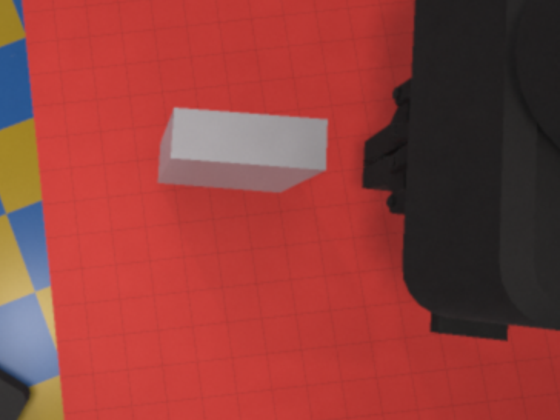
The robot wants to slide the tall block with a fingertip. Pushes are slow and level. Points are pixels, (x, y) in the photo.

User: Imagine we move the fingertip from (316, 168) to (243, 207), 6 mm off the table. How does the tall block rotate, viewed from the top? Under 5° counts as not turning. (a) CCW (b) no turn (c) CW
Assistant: c
